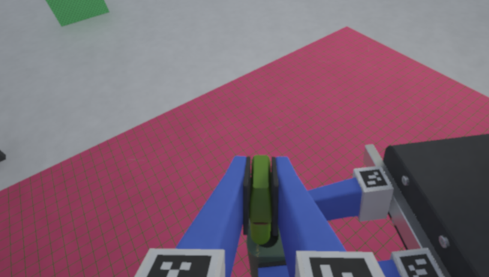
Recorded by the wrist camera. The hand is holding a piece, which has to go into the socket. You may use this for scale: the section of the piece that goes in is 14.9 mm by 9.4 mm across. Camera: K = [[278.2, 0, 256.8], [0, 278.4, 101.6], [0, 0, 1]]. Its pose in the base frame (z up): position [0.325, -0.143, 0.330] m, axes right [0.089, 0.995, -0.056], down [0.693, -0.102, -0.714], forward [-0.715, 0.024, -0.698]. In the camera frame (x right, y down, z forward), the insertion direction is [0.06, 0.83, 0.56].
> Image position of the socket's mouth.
[266, 230]
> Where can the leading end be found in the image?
[260, 230]
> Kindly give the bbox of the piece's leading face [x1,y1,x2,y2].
[251, 218, 269, 244]
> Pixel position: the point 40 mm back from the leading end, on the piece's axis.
[260, 176]
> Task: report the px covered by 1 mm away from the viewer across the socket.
1.9
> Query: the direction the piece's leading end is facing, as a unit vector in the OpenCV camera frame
[0.00, 0.83, 0.56]
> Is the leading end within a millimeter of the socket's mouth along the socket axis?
yes
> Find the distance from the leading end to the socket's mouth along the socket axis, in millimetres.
0.4 mm
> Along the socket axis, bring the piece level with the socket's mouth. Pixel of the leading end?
[260, 231]
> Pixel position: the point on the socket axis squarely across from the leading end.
[266, 230]
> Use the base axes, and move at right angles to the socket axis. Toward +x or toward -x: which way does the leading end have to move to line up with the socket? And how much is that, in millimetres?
+x, 0.2 mm
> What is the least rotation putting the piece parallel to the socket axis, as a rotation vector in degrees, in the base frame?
[3, 0, 1]
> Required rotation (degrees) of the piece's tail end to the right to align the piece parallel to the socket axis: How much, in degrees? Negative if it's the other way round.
-3
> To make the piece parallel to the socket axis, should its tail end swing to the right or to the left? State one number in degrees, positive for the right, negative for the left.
-3
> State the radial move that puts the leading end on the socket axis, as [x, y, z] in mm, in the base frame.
[0.2, 3.1, 0.0]
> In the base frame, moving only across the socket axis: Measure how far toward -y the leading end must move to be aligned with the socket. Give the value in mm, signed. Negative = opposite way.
-3.1
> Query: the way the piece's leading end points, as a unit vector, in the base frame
[0.17, -0.07, -0.98]
